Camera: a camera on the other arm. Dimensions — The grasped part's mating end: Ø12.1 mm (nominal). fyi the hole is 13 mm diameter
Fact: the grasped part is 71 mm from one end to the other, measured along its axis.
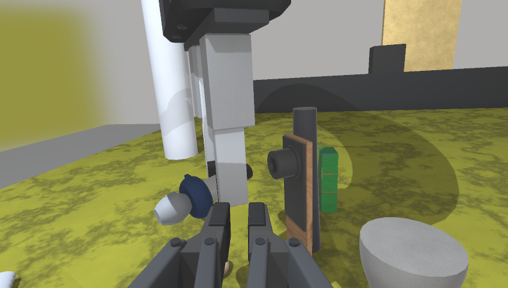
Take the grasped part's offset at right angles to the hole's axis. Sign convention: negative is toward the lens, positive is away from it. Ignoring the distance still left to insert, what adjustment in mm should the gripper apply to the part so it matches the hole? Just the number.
3.8

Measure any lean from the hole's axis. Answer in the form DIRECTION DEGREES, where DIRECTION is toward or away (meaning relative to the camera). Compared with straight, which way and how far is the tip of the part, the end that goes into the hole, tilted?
away 15

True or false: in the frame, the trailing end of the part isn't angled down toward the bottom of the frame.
False
